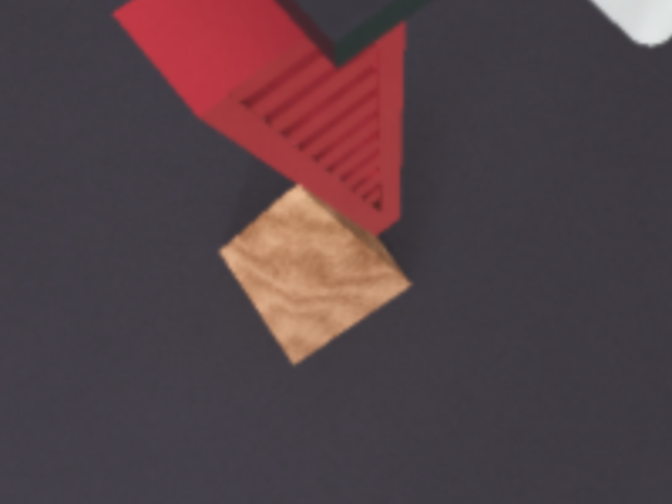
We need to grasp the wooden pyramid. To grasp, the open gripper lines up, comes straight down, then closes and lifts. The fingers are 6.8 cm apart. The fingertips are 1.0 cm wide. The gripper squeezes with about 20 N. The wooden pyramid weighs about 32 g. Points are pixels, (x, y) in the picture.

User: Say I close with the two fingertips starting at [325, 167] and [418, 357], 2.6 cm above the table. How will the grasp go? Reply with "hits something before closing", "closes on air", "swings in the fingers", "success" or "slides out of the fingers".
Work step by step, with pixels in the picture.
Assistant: Way in: clear.
The fingers overlap it by 2.0 cm from their tips.
Width at the pads: 2.9 cm
Once gripped, the pads press on it about 15° from head-on.
Weight: about 32 g
Center of mass: [310, 250], 1.3 cm horizontally from the middle of where it's gripped
The pads can hold that.
Answer: success
